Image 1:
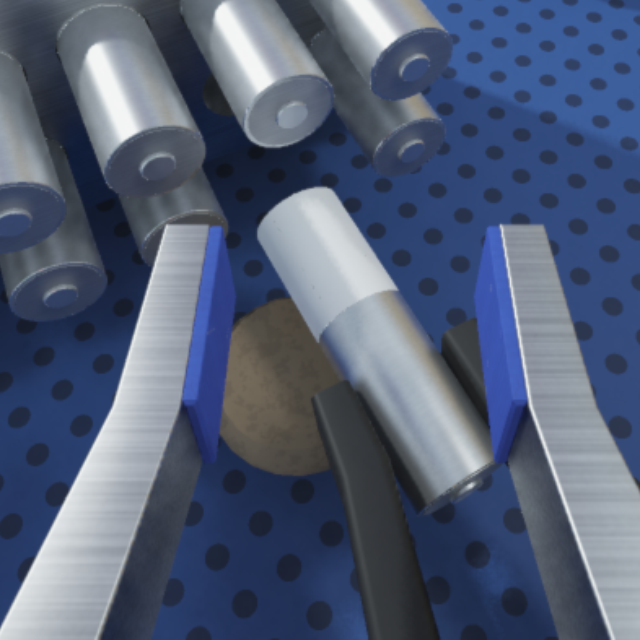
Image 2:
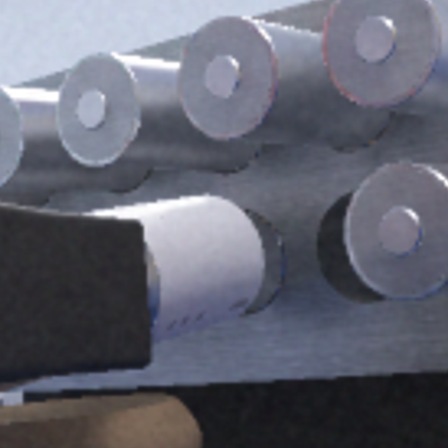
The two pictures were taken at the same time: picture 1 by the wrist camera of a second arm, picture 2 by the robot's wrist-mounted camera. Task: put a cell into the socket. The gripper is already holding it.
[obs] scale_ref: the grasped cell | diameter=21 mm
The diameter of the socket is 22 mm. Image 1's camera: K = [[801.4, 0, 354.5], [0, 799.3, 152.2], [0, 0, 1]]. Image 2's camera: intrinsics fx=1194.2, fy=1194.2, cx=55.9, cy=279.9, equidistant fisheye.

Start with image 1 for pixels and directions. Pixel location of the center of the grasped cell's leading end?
(296, 215)
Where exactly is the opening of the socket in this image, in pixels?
(241, 85)
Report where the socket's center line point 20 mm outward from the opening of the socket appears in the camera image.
(270, 135)
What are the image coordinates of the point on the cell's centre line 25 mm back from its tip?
(349, 301)
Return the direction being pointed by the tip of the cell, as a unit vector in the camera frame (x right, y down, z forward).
[-0.50, -0.72, 0.47]
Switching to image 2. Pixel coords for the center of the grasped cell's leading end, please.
(209, 259)
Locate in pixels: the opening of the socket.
(364, 246)
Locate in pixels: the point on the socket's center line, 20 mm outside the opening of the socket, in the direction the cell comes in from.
(310, 249)
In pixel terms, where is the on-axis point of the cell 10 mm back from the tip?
(176, 266)
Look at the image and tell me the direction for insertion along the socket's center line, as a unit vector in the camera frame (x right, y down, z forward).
[0.69, -0.05, 0.72]
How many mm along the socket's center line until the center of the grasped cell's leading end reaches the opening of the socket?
45.4 mm
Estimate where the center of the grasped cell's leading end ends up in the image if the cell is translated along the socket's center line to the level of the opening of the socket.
(348, 251)
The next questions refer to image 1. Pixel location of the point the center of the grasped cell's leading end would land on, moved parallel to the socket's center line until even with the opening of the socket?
(228, 91)
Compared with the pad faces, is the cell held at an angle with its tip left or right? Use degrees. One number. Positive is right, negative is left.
-4
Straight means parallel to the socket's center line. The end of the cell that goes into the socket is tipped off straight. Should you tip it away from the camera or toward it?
away
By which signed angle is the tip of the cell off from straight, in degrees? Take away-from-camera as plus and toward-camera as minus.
-6°
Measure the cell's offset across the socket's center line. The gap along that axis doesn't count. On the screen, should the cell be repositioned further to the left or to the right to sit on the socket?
It should be repositioned further to the right.
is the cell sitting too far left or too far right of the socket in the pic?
too far left
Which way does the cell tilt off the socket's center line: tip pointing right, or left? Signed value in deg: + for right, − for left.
-3
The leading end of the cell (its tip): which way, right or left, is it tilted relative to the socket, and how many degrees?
Left, 3°
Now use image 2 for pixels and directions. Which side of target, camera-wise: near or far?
Far.
